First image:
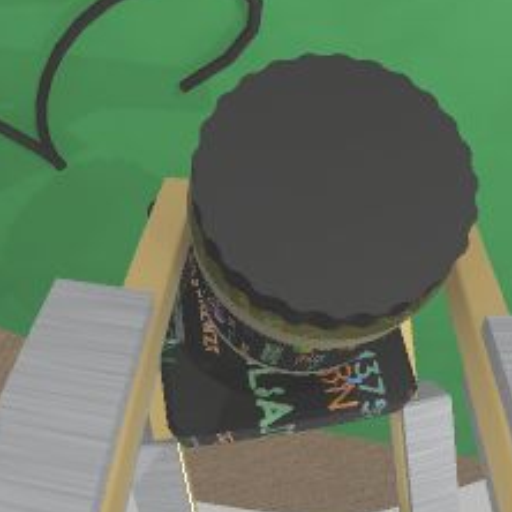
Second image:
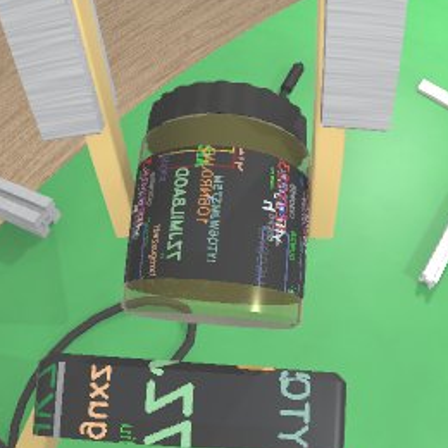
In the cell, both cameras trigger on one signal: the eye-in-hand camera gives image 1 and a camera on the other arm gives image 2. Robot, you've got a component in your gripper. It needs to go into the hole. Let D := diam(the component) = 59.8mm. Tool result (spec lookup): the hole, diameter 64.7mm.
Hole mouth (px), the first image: (270, 296)
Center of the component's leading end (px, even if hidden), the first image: (298, 277)
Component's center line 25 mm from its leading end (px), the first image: (308, 251)
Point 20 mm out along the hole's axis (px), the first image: (272, 269)
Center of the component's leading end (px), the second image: (210, 320)
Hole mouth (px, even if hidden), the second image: (183, 377)
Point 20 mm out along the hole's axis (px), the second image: (187, 318)
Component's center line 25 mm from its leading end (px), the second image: (217, 247)
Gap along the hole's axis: 19 mm
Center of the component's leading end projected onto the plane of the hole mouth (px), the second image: (207, 378)
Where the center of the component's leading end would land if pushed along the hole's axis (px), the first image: (294, 302)
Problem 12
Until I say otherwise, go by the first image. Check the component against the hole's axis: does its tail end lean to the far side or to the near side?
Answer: Near side
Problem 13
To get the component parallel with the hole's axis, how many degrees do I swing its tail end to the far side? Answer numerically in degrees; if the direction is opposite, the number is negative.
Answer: 9
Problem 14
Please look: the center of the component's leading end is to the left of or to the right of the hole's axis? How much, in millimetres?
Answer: 8 mm right
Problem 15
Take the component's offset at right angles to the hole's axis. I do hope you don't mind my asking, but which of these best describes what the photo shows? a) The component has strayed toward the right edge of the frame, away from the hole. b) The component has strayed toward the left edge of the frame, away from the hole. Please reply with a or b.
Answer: a
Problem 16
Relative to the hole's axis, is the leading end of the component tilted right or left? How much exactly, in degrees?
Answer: 3 degrees left
